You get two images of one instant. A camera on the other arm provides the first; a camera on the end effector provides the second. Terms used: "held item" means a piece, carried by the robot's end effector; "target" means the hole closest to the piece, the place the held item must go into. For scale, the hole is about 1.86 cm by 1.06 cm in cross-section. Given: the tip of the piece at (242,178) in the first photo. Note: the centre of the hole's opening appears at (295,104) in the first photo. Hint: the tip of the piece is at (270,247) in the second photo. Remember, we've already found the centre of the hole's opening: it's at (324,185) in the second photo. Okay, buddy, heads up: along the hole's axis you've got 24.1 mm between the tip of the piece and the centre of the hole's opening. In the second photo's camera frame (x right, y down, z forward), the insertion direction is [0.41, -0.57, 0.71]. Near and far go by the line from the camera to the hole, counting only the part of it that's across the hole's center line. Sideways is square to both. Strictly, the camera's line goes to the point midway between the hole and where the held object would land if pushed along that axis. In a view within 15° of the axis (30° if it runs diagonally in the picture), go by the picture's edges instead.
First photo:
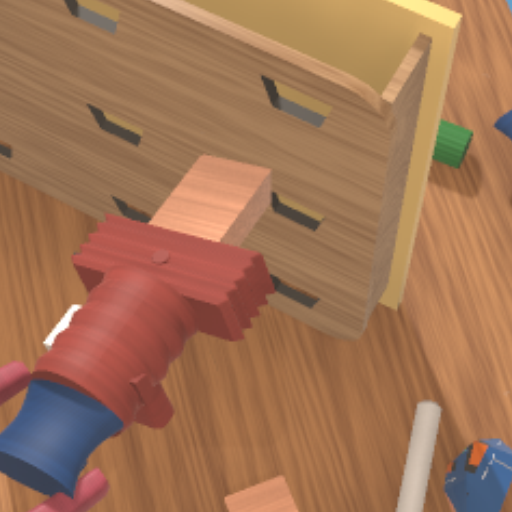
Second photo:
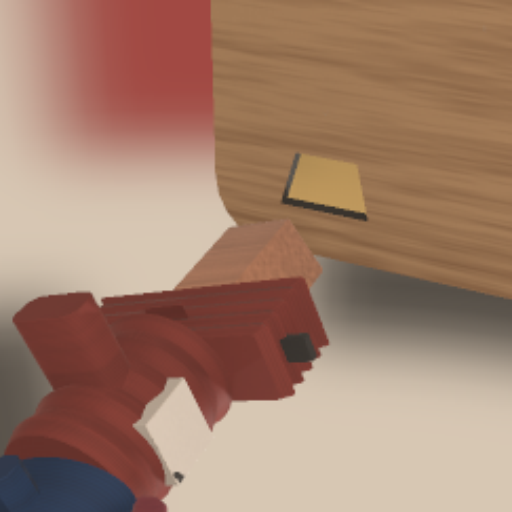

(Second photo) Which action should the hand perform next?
Tilt the piece's tail end 5.7° up in the image and 5.7° closer to the camera, pivoting on its tip. Twist it 19.8° clockwise, as seen from its tail end. Move the piece 1.9 mm up in the image and 2.0 mm closer to the camera. Then guide it straight in.
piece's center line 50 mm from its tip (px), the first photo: (117,348)
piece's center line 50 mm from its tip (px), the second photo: (123,425)
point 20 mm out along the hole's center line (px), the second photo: (280,224)
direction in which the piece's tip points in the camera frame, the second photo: [0.40, -0.67, 0.62]
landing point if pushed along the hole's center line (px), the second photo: (324,199)
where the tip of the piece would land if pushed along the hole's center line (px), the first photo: (295,97)
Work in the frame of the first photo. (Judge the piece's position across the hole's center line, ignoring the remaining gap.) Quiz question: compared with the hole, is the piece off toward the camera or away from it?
Toward it
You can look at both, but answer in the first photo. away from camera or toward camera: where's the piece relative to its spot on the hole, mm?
toward camera, 2.6 mm
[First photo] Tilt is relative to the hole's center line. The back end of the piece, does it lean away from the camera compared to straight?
No
